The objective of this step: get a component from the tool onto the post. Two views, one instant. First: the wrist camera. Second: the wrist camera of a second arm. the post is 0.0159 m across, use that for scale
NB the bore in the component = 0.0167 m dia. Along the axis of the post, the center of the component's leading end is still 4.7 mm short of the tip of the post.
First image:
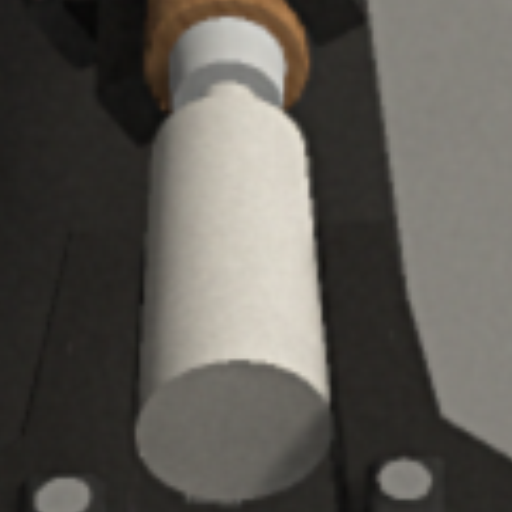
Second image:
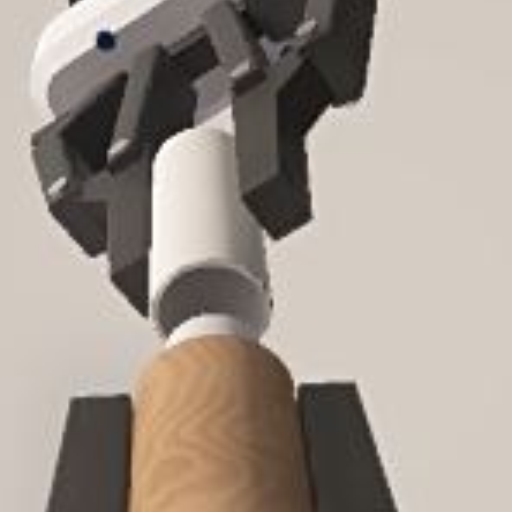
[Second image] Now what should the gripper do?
It's lined up and straight, so guide it straight on.
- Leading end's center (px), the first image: (228, 157)
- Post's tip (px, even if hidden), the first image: (228, 136)
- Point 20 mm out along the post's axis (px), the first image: (230, 233)
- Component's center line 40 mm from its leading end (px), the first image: (234, 385)
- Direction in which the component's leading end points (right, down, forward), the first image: [-0.11, -0.55, 0.83]
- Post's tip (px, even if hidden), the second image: (212, 329)
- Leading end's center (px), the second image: (211, 311)
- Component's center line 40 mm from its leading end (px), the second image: (205, 190)
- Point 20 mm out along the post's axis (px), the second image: (208, 260)
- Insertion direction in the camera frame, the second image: [0.13, 0.56, -0.82]
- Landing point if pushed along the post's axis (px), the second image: (212, 329)
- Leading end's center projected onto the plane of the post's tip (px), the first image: (228, 136)
